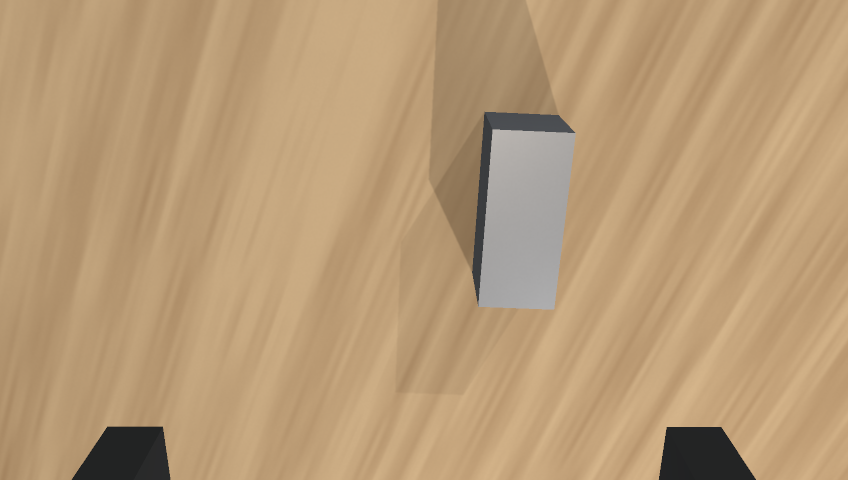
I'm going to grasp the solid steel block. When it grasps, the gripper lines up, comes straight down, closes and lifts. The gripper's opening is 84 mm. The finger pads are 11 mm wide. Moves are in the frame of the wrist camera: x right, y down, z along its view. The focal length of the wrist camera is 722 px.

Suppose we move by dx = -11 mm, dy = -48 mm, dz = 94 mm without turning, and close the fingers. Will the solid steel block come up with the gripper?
No.

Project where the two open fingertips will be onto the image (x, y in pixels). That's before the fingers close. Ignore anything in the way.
(241, 199) and (520, 200)

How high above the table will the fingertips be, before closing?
9 mm
